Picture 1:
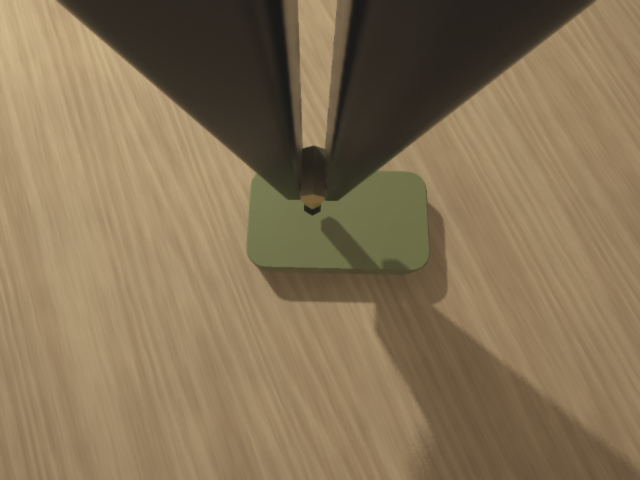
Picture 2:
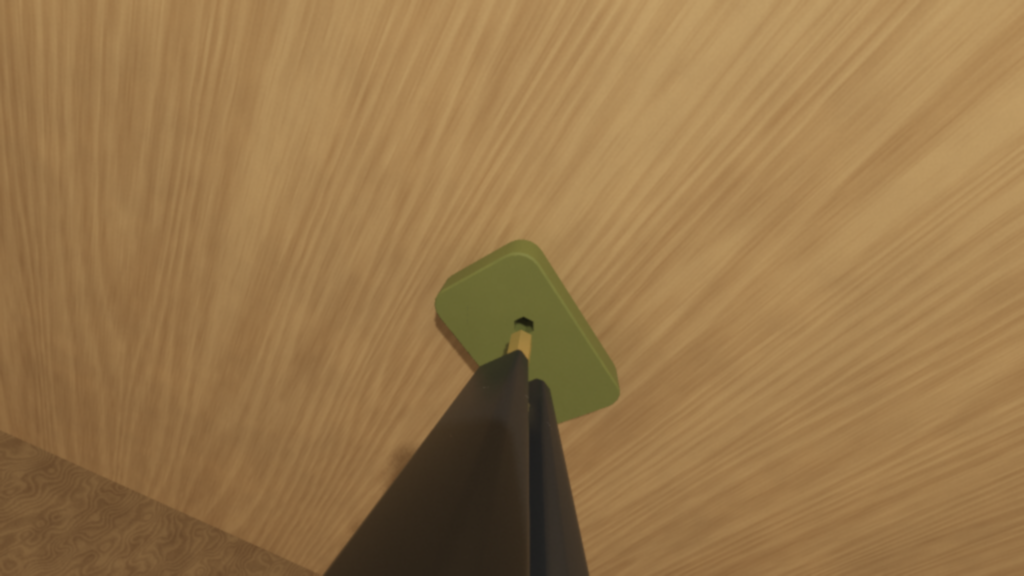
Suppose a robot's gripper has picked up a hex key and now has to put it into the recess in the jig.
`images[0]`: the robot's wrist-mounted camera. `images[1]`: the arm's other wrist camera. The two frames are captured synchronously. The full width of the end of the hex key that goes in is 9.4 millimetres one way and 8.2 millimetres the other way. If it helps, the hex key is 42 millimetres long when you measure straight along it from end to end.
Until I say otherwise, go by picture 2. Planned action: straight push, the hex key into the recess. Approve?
Yes. It's lined up and straight, so slide it straight in.
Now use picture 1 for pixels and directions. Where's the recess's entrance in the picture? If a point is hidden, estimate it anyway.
(312, 206)
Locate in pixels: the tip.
(312, 200)
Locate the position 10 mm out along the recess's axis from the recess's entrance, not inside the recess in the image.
(312, 199)
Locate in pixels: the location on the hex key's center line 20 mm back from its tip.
(313, 183)
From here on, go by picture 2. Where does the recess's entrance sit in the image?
(523, 325)
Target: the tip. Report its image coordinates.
(521, 338)
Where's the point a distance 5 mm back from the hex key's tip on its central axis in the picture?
(520, 345)
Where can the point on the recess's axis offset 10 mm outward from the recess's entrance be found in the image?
(521, 339)
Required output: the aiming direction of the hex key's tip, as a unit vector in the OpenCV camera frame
[0.12, -0.47, 0.88]
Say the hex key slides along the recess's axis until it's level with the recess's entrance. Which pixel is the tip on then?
(524, 325)
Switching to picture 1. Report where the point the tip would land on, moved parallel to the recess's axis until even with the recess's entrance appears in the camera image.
(312, 206)
